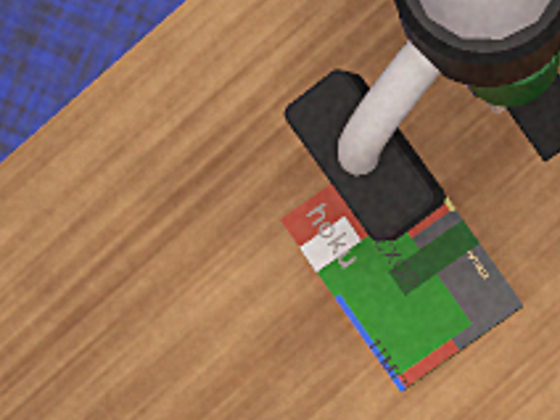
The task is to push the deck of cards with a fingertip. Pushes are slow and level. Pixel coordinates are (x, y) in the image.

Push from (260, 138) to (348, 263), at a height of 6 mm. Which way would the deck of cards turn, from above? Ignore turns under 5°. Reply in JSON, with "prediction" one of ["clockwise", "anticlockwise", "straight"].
{"prediction": "anticlockwise"}
